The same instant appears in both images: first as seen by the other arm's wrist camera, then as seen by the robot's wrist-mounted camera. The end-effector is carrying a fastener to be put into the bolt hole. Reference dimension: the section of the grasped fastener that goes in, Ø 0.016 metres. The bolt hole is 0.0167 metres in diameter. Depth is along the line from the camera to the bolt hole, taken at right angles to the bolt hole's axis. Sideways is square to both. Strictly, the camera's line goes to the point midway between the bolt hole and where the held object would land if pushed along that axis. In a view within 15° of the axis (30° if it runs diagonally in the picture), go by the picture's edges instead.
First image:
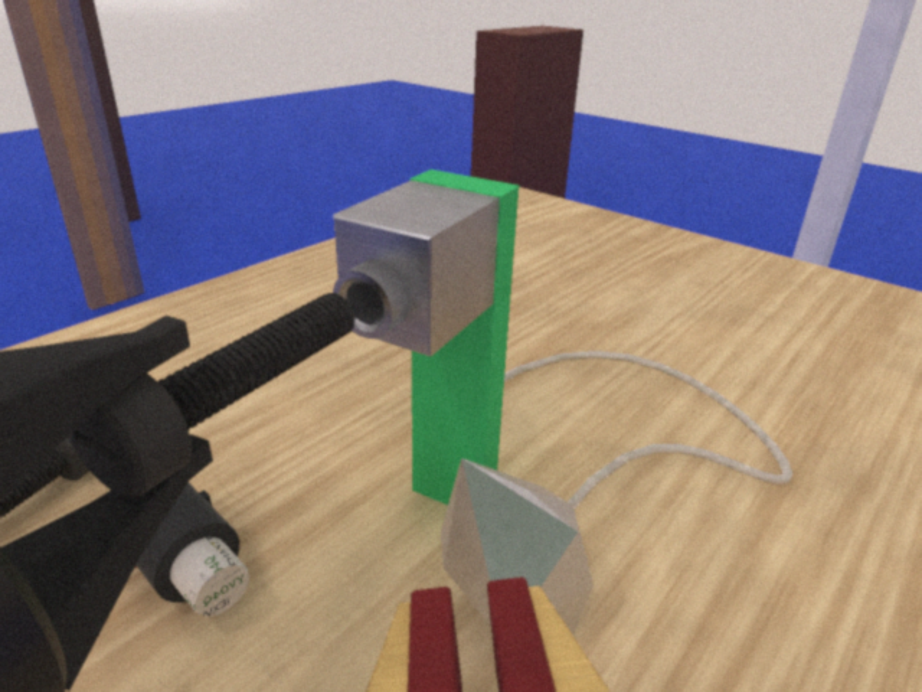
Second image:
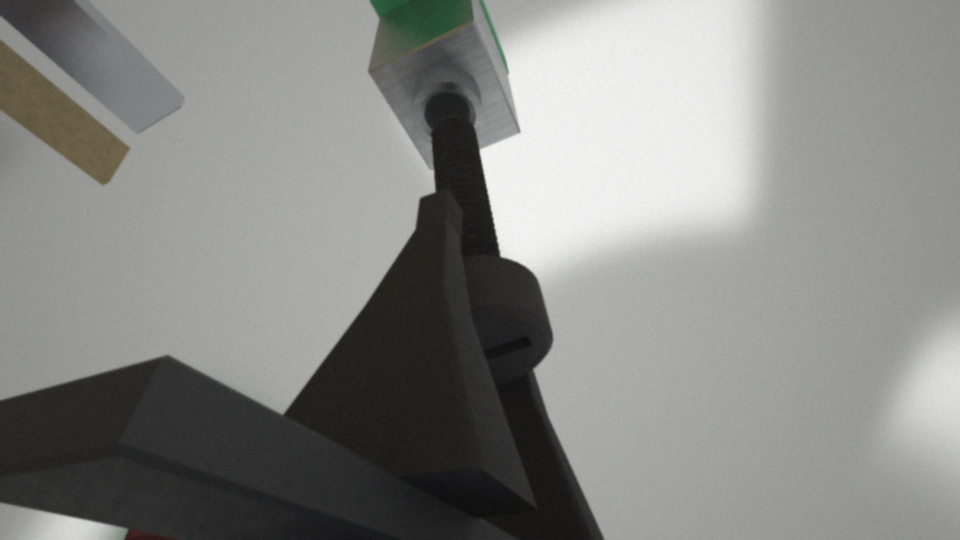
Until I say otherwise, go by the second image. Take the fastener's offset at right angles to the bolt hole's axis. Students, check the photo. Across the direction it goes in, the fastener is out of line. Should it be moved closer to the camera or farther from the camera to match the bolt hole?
Closer
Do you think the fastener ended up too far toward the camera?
No
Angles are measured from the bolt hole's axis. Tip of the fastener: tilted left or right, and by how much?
Left by 3°
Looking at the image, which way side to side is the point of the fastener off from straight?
Left
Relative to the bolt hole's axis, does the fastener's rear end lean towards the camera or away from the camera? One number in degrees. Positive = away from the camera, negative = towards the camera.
-1
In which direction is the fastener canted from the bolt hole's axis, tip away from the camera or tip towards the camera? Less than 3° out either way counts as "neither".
neither
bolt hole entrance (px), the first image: (361, 305)
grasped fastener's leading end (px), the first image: (338, 312)
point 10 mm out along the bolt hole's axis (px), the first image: (344, 316)
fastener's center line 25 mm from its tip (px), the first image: (285, 342)
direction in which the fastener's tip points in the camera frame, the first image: [0.53, -0.41, 0.75]
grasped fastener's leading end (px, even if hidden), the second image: (453, 135)
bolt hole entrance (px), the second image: (447, 117)
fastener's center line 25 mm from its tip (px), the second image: (459, 178)
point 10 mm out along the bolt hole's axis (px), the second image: (447, 132)
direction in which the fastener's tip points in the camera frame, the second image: [-0.11, -0.73, 0.68]
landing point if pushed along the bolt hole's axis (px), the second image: (453, 118)
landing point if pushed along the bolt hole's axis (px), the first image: (357, 300)
